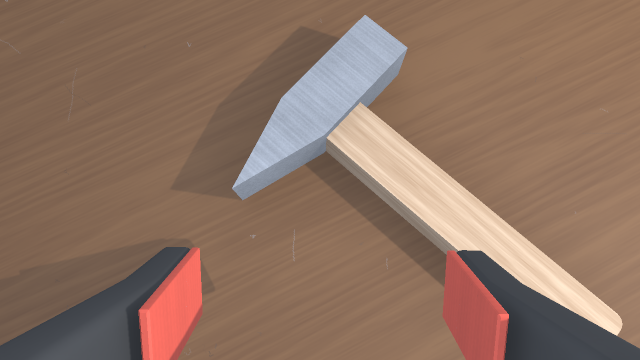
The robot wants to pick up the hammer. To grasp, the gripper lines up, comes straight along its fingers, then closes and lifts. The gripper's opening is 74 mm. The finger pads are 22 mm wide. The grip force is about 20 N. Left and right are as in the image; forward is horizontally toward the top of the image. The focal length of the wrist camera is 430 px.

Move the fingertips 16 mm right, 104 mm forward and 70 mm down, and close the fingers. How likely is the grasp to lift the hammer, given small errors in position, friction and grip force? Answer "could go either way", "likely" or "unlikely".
likely
